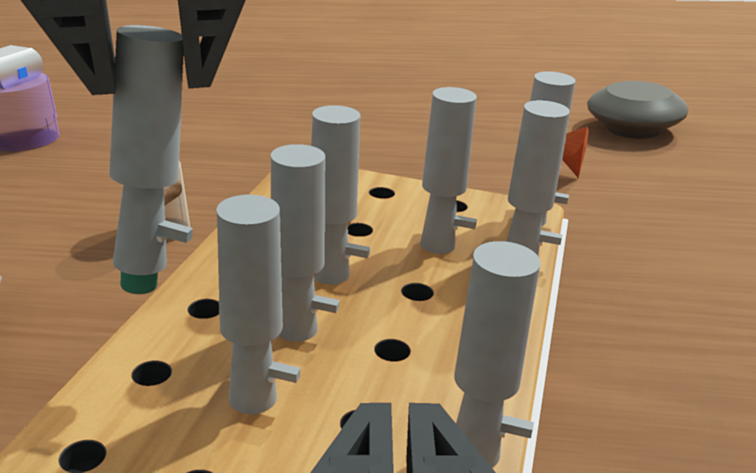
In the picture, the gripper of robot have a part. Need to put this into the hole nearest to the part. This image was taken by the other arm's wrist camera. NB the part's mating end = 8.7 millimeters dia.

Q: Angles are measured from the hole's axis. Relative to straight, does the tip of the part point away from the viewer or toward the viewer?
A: toward

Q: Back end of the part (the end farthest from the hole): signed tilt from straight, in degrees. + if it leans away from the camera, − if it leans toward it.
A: 2.8°

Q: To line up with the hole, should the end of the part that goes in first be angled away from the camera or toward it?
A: away

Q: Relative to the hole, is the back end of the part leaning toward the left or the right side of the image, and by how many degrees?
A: Toward the right side, 7.5 degrees

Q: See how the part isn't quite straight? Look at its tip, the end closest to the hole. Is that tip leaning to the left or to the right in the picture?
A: Left

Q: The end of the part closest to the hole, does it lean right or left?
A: It leans left.

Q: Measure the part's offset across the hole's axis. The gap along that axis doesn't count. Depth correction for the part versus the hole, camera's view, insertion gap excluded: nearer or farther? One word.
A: farther

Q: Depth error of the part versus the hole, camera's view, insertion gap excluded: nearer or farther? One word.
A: nearer

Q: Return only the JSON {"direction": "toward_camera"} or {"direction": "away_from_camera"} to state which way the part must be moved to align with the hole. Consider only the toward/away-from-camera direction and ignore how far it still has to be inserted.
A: {"direction": "away_from_camera"}

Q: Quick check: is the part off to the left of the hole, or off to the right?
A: It's off to the left.
